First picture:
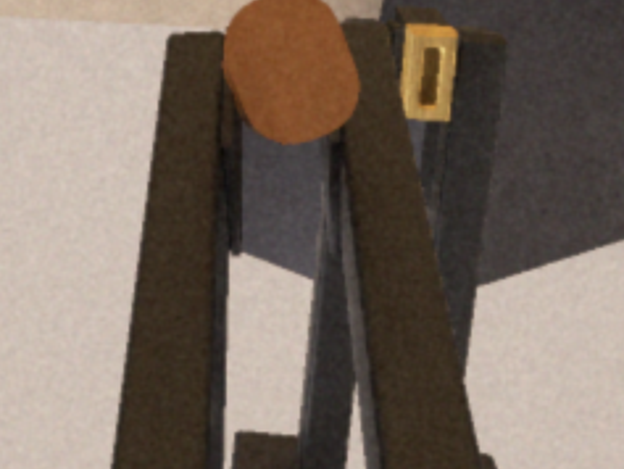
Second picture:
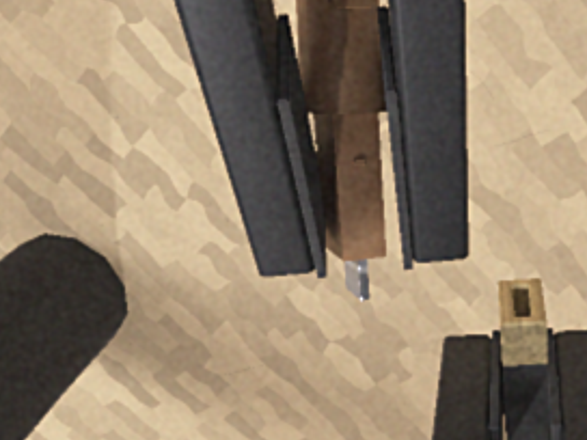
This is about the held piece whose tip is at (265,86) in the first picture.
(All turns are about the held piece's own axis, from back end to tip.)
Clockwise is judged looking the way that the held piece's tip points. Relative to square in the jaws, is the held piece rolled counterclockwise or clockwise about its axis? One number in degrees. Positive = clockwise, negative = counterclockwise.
-18
